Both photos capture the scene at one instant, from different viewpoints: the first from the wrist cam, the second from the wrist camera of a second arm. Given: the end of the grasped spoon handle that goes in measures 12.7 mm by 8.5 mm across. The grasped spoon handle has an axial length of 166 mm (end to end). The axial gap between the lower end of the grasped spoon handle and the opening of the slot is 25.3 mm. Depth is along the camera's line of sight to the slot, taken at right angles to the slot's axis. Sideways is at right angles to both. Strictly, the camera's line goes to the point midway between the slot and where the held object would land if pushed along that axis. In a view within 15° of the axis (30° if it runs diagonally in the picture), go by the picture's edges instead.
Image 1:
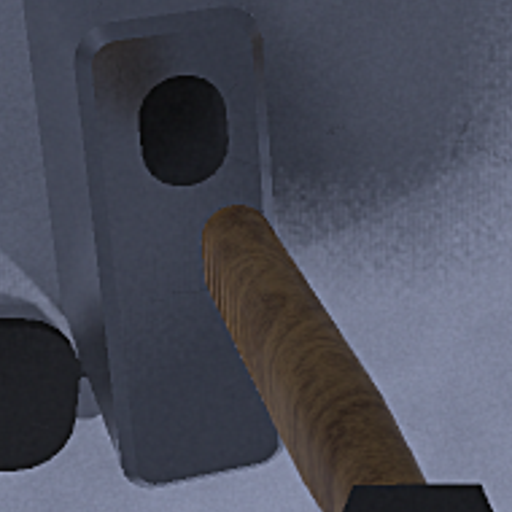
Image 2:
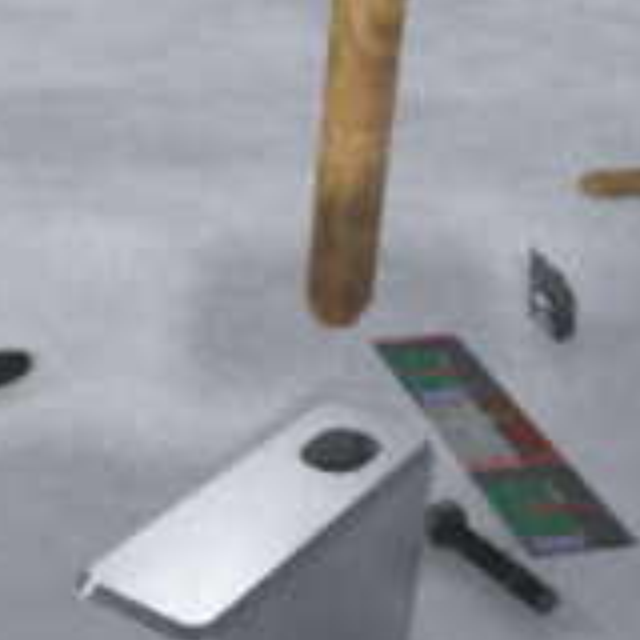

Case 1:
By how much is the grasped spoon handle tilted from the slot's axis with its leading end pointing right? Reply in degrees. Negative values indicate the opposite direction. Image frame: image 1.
0

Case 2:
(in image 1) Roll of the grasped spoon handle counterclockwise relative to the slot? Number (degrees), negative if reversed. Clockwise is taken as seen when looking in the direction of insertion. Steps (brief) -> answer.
Across its leading end, its midline runs from x=212, y=248 to x=253, y=243
Matched to the slot, that would run from x=212, y=249 to x=253, y=243
So it's rolled about 1° clockwise
Answer: -1

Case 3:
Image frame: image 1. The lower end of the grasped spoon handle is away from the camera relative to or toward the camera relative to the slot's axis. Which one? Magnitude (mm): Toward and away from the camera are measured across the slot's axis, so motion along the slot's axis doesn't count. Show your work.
Image 1: leading end at x=232, y=246, slot at x=184, y=131
Image 2: leading end at x=336, y=322, slot at x=340, y=450
Let g be the gap along the axis, d the offset away from image 1's camera, and s the offset to the right in image 1
s ≈ -2.0 mm
In image 1 it looks 14.9 mm out along the axis: 0.43 g + 0.9 d + 0.01 s = 14.9
In image 2 it looks 19.8 mm out along the axis: 0.87 g - 0.5 d - 0.05 s = 19.8
Solving: g = 25.2 mm, d = 4.5 mm
Answer: away, 4.5 mm

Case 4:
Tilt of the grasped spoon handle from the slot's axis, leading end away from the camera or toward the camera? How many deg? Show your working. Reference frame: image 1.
Leading end at x=232, y=246
50 mm back along its center line: x=315, y=390
If it were straight, that would be at x=355, y=458
The difference has a component of 74.4 px toward the camera
At about 8.26 px/mm, that's 74.4 / 8.26 = 9.0 mm
Its tail end leans asin(9.0 / 50) = 10° that way, so its leading end points away from the camera
Answer: away, 10°
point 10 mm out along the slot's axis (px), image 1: x=201, y=160
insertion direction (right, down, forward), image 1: [-0.33, -0.43, 0.84]
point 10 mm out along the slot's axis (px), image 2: x=345, y=397
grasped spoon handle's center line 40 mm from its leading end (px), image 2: x=364, y=57
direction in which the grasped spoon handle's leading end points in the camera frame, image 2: [-0.07, 0.94, 0.34]
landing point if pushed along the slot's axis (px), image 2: x=324, y=461
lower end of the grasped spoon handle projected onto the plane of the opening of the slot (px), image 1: x=186, y=165

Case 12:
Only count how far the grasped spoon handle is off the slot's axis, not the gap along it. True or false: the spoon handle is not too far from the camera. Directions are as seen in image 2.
True

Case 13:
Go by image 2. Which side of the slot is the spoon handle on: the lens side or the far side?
the lens side
